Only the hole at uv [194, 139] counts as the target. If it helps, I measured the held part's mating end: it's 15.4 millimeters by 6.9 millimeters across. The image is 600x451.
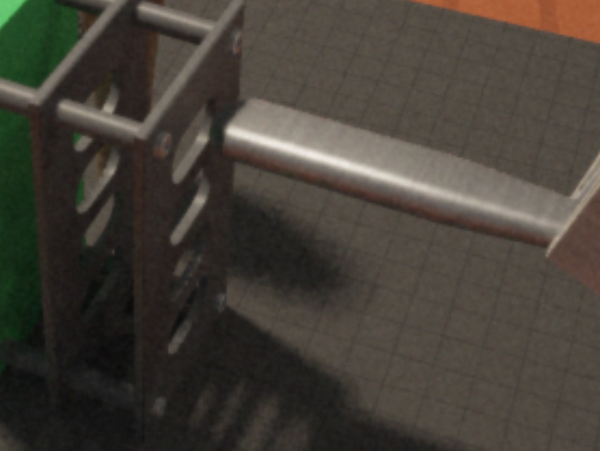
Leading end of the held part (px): x=218, y=121
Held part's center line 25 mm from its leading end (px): x=349, y=160
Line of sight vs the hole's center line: 73°
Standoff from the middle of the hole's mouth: 1.7 mm
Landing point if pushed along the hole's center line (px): x=209, y=118
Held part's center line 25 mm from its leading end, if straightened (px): x=349, y=162
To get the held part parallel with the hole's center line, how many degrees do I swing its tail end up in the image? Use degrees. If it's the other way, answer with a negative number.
-1
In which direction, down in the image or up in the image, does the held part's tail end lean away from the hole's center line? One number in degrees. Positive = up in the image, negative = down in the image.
1
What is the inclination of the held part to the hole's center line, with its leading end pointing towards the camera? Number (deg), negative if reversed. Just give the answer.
0
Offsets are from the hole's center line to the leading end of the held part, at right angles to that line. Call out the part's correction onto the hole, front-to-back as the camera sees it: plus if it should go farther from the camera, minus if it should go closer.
-5.0 mm
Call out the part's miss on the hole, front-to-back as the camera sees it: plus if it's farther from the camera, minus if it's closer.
+5.0 mm
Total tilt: 1°
